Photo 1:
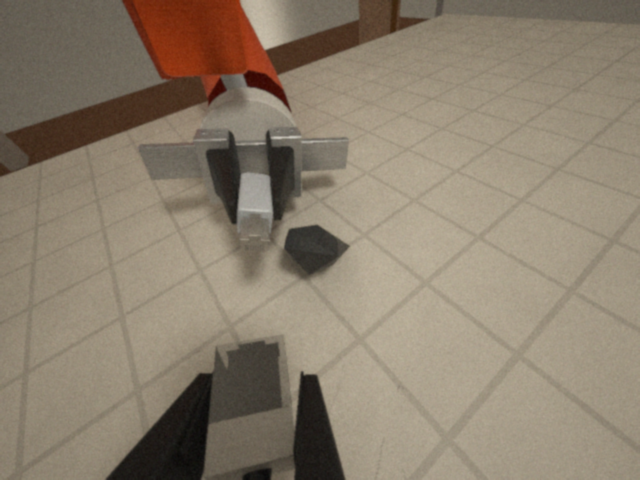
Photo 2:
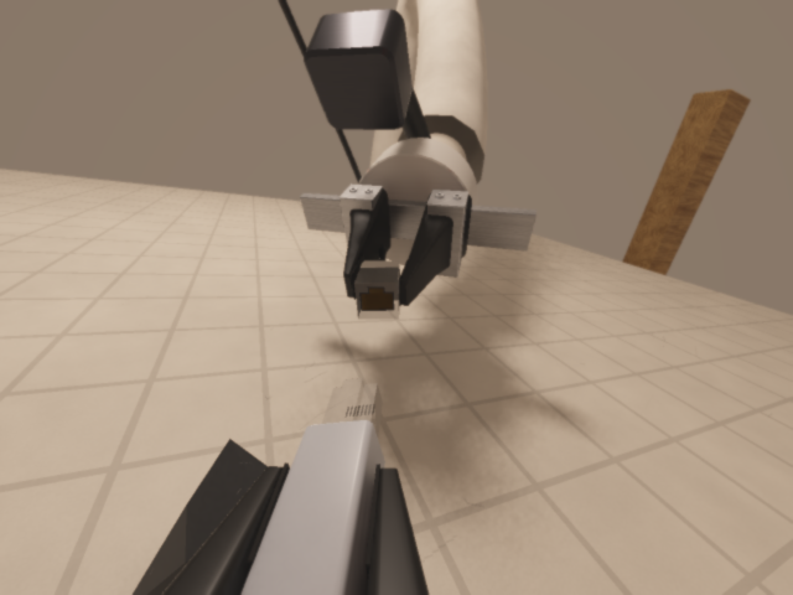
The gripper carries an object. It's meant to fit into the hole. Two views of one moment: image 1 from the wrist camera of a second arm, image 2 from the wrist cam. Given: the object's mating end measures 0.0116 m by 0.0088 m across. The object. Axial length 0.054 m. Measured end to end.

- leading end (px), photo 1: [254, 246]
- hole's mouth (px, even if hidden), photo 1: [254, 354]
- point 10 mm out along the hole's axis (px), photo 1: [253, 320]
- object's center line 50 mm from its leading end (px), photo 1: [255, 184]
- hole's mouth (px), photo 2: [377, 301]
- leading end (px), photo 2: [358, 394]
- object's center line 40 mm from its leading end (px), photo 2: [312, 587]
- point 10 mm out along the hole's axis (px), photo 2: [374, 314]
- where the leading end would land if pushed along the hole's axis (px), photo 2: [375, 309]
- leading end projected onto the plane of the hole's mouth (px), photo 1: [258, 359]
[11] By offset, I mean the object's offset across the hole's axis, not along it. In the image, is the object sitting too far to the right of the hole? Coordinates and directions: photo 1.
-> Yes
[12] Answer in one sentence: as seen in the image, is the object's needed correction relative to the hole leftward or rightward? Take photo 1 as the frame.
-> Its needed correction is leftward.
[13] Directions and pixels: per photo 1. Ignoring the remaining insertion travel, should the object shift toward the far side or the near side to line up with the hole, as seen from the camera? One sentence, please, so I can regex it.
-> It should shift toward the near side.
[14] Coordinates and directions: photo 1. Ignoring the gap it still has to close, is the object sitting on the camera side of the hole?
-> No
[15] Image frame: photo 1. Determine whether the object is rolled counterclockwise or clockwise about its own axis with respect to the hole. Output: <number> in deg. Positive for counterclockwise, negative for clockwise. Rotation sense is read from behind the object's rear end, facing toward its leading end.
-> +9
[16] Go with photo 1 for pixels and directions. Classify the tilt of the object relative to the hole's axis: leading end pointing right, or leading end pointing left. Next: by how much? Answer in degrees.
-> left, 2°
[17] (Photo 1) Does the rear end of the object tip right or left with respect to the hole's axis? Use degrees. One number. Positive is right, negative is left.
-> +2
